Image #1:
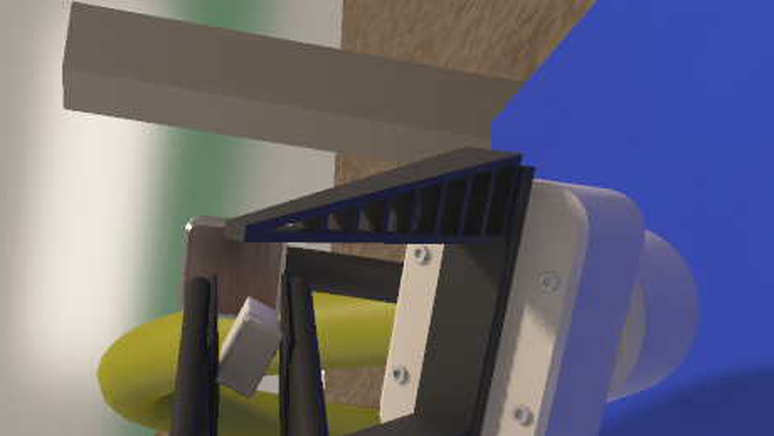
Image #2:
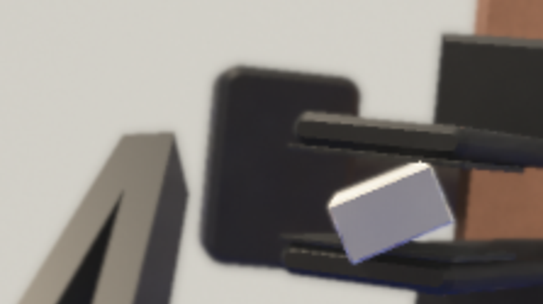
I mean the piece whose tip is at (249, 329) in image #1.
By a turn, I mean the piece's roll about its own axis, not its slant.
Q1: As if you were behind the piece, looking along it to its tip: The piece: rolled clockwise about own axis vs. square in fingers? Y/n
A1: yes
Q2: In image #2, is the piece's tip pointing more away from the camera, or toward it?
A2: toward
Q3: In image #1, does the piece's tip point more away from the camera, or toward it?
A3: away
